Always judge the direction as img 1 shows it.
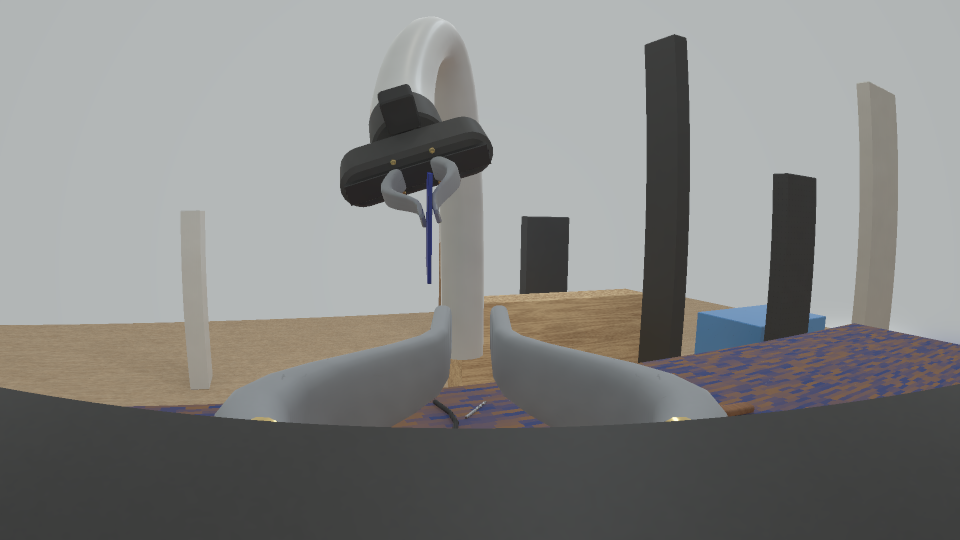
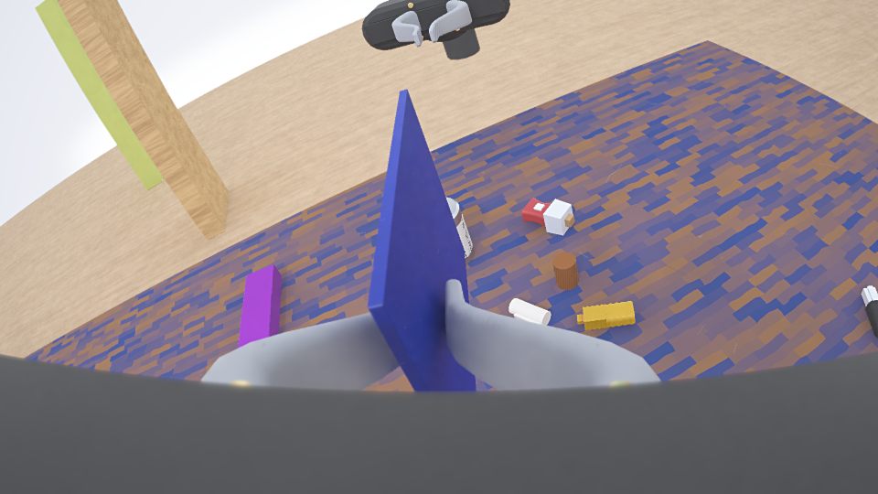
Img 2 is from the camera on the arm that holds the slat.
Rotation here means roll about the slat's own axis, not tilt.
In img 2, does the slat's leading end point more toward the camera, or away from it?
away
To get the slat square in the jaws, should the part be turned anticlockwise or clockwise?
anticlockwise
